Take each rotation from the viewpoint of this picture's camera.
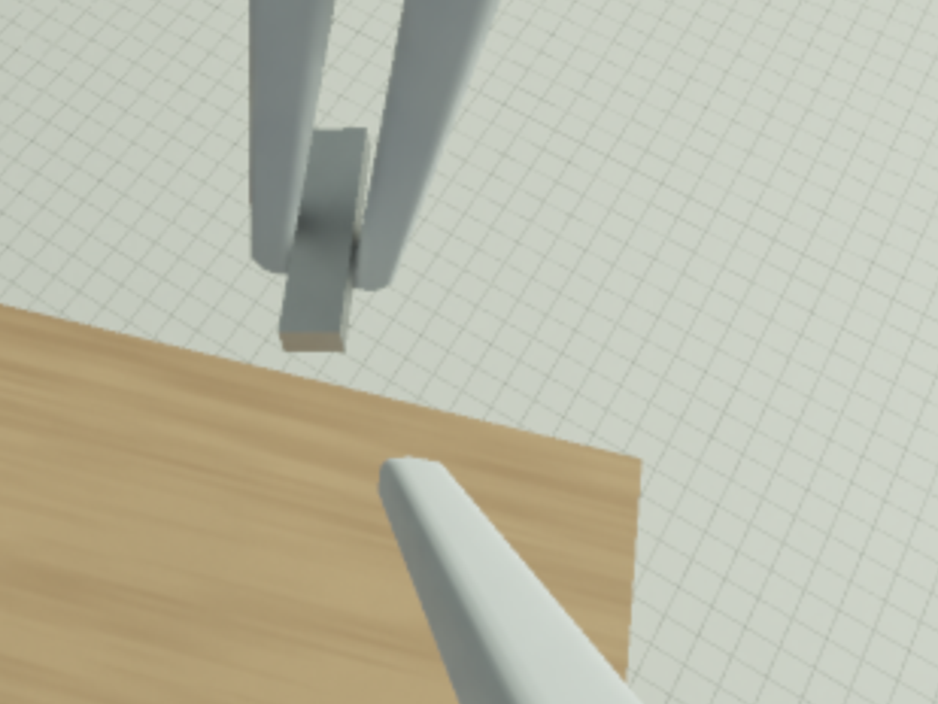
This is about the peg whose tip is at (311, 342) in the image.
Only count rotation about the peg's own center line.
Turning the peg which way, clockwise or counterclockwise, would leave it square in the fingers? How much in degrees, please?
16° clockwise
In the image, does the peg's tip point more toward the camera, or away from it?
Toward
